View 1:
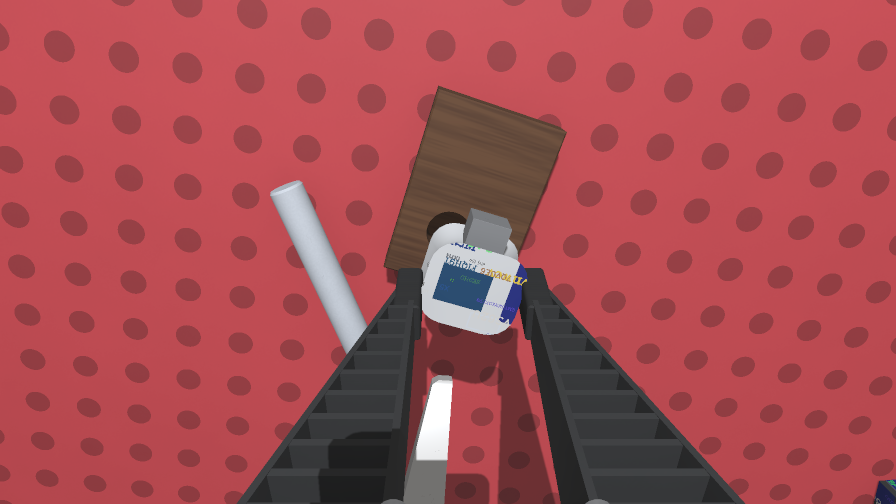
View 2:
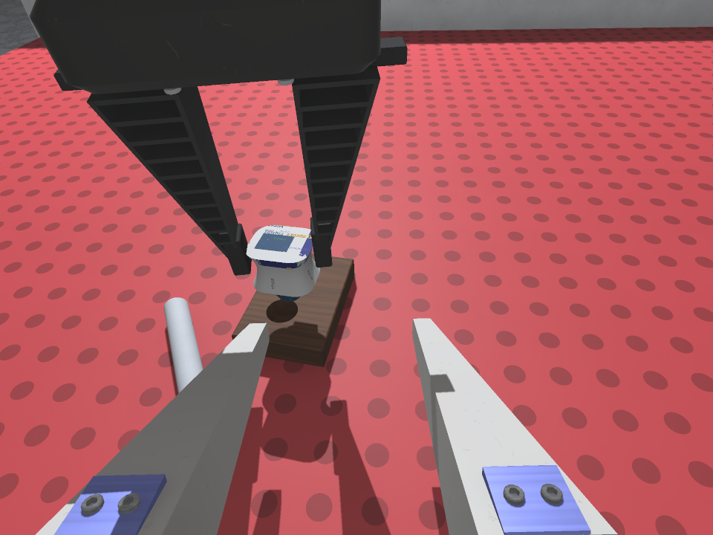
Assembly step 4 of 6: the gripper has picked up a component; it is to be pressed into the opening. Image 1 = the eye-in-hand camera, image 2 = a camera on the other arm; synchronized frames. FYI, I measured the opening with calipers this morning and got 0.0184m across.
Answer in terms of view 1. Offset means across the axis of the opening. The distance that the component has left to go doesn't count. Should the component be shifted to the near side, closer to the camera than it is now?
Yes
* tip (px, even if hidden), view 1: (467, 254)
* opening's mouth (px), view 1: (448, 233)
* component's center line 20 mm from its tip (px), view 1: (470, 273)
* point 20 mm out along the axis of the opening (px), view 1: (449, 250)
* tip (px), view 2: (290, 294)
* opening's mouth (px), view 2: (282, 310)
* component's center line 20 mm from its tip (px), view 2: (285, 266)
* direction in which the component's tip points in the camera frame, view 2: [0.03, 0.77, 0.64]
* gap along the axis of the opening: 15.9 mm
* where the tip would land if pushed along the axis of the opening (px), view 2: (293, 313)
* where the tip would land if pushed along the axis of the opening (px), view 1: (465, 240)
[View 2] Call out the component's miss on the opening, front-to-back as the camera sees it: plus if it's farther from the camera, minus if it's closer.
-4.1 mm
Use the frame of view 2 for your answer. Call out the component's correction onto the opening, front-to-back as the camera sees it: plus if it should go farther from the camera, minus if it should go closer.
+4.1 mm
